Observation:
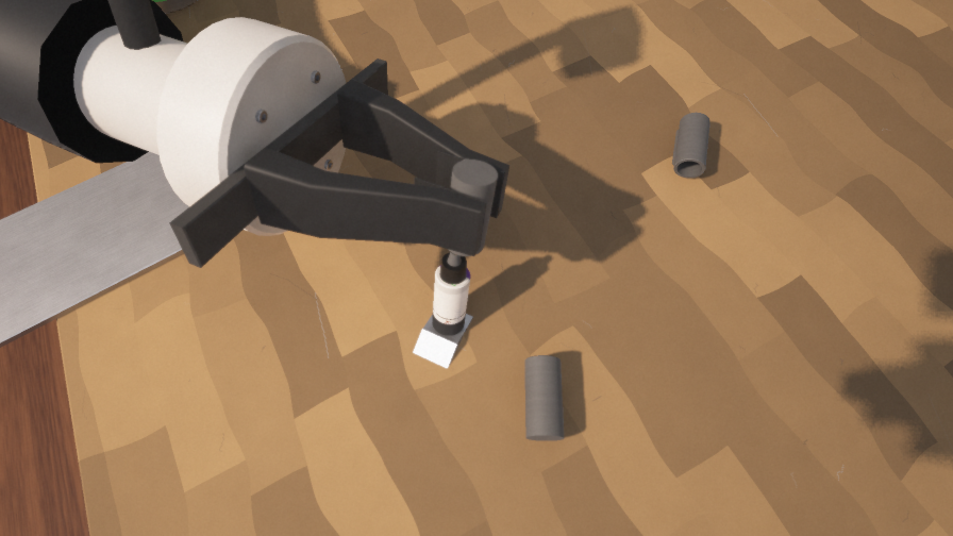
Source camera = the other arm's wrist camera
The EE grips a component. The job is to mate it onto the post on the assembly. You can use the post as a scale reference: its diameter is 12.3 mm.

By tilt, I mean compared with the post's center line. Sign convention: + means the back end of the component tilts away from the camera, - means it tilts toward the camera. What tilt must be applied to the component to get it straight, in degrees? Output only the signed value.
-4
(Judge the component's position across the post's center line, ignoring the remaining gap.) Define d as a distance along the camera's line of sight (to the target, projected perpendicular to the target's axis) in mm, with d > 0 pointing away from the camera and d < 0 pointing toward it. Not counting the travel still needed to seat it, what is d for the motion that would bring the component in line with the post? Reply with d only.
1.0
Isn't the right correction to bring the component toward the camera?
No
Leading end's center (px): (464, 243)
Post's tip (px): (455, 252)
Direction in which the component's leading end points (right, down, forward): [-0.13, 0.71, 0.70]
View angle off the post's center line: 44°
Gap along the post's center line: 7.1 mm
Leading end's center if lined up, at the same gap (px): (456, 240)
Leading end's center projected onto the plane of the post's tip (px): (462, 254)
